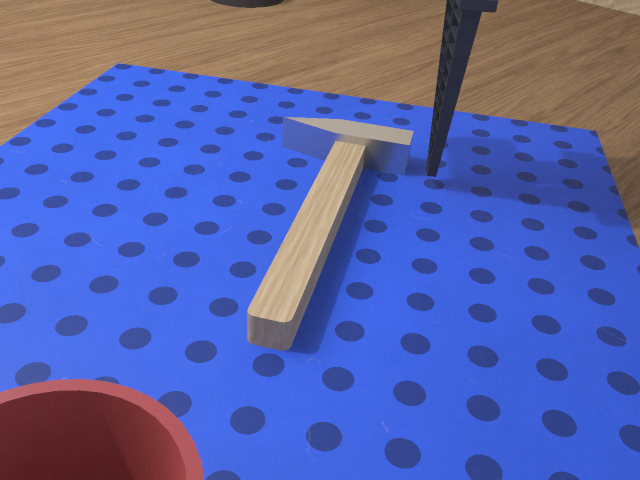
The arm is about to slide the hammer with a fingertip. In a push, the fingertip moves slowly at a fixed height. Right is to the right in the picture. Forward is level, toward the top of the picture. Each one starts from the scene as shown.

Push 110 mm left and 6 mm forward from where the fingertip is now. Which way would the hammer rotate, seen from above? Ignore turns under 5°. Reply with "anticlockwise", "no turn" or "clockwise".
clockwise

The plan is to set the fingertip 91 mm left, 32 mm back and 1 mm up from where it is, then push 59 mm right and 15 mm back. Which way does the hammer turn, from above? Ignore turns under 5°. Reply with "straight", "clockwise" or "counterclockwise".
counterclockwise

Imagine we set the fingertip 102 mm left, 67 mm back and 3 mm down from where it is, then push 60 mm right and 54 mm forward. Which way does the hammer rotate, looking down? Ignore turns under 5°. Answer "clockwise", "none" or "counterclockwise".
counterclockwise

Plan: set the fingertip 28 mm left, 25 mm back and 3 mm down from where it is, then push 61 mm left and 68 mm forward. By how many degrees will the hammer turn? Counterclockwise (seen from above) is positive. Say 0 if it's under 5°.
-75

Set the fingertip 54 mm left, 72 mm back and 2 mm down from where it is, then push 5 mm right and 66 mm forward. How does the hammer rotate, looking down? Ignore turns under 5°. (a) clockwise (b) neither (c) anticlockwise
a

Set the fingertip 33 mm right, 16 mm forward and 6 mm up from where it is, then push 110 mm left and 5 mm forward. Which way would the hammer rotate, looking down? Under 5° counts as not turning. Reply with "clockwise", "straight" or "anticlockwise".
anticlockwise

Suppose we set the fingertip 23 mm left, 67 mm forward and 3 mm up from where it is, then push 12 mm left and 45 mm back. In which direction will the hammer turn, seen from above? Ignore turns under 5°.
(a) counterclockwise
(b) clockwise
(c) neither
b

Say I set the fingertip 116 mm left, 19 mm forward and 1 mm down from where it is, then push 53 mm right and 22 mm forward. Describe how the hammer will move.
It slides, and turns clockwise by about 30° (seen from above).

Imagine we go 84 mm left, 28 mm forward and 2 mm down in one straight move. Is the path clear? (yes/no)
no

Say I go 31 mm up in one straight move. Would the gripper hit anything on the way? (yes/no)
no
